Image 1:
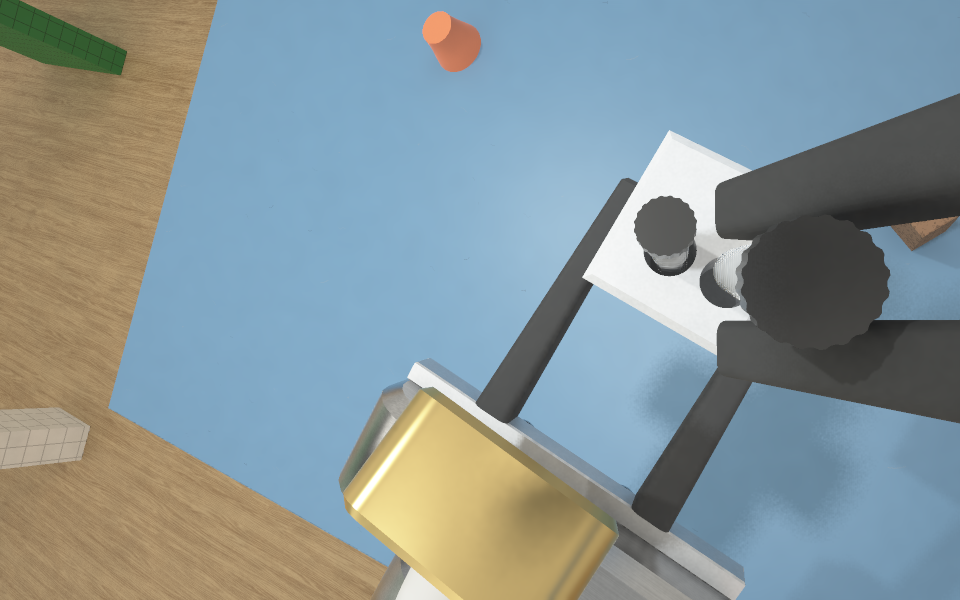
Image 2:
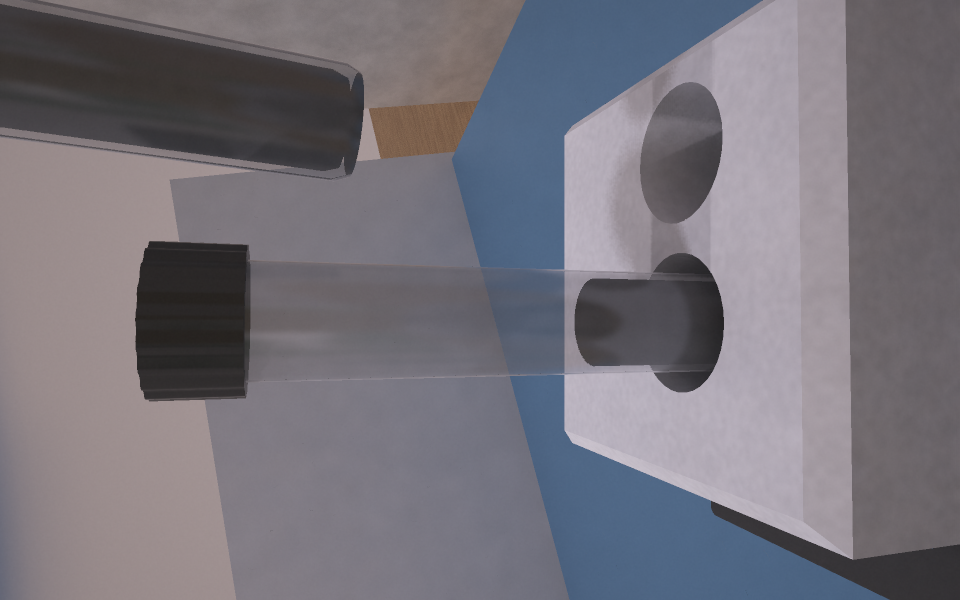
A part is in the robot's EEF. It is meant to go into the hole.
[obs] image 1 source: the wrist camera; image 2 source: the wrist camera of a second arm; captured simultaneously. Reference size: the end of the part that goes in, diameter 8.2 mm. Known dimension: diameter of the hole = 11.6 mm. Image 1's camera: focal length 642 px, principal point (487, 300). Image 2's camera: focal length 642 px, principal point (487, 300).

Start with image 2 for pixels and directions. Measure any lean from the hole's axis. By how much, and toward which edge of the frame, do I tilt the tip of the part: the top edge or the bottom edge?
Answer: 4° toward the top edge
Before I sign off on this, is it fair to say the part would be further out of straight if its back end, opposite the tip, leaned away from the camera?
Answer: No
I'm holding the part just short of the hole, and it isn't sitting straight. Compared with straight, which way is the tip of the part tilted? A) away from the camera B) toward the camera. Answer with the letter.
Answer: A
